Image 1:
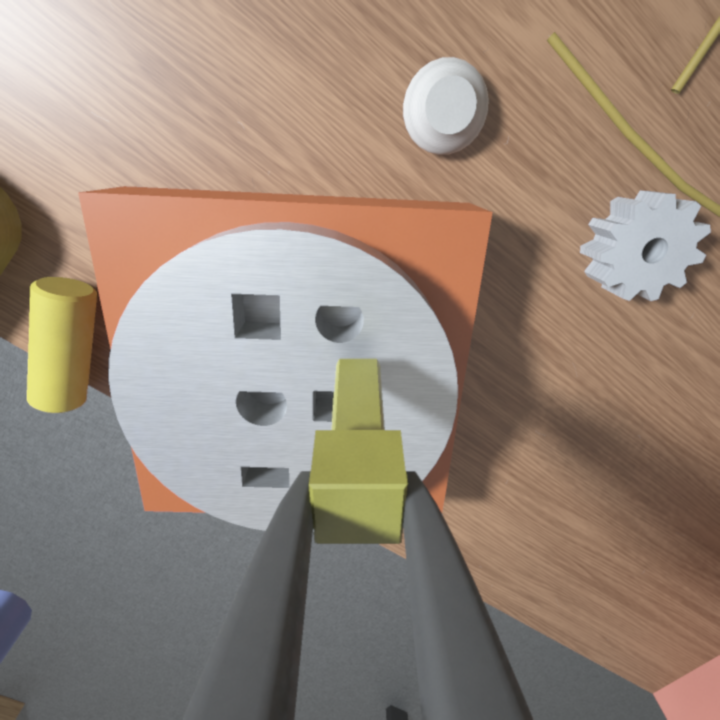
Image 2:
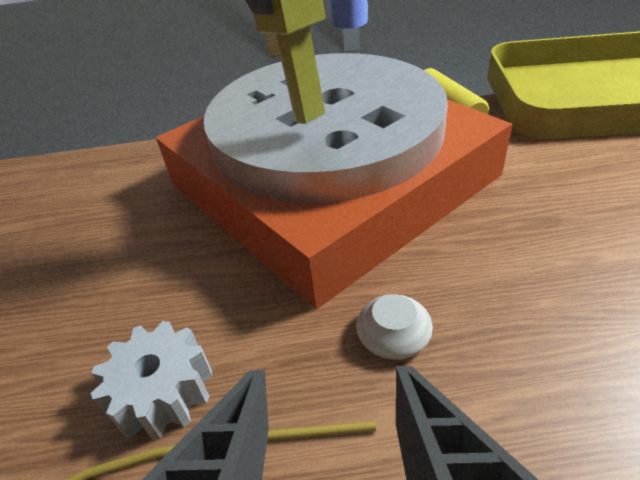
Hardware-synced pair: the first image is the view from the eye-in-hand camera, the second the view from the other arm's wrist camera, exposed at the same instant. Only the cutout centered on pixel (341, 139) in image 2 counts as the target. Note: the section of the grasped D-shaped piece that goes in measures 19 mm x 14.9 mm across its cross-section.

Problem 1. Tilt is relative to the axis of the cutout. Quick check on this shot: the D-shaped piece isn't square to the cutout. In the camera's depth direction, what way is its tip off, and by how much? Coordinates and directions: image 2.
Toward the camera, 7°
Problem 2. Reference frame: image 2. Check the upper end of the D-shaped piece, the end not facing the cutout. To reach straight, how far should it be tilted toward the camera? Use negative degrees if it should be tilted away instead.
7°
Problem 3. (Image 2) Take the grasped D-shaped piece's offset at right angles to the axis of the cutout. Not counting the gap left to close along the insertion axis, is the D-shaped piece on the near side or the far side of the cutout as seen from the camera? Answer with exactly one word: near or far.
far
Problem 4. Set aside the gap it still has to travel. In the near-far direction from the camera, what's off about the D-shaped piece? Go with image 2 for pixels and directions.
It's too far from the camera.
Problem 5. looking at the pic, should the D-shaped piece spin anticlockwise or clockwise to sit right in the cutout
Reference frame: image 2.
clockwise
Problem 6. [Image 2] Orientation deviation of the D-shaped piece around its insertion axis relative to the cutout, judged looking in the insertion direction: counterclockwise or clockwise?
counterclockwise
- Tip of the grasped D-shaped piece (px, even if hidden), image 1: [358, 368]
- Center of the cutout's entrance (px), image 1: [339, 320]
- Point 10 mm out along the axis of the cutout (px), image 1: [338, 328]
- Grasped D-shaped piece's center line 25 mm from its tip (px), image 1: [358, 406]
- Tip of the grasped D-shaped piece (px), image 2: [310, 117]
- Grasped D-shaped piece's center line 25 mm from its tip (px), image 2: [301, 75]
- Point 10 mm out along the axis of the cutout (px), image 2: [340, 124]
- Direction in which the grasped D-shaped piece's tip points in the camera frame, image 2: [0.18, 0.80, 0.58]
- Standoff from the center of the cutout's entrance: 1.24 cm
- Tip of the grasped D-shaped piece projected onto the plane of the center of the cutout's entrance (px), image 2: [312, 135]
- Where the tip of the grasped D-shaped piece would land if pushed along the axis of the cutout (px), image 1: [357, 356]
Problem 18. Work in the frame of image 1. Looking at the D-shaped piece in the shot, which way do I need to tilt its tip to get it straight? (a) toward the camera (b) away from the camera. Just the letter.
b
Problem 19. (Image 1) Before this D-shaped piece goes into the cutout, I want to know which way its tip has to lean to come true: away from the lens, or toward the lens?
Away from the lens
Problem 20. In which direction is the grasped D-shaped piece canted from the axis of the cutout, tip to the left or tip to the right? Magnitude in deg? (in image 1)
0°
